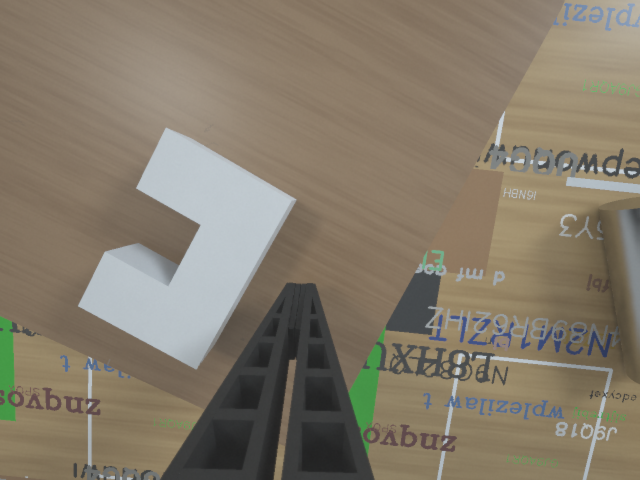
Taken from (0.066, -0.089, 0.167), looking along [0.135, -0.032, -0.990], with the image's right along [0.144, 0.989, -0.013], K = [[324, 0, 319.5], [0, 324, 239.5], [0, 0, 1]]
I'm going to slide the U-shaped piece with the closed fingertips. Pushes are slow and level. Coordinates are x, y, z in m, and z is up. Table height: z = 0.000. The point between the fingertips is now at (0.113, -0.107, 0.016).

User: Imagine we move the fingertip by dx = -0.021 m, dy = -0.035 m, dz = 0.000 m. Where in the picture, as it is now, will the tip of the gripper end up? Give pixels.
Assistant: (221, 265)

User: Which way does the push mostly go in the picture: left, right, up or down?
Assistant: left

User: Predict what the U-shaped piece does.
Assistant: It slides along with almost no turn.
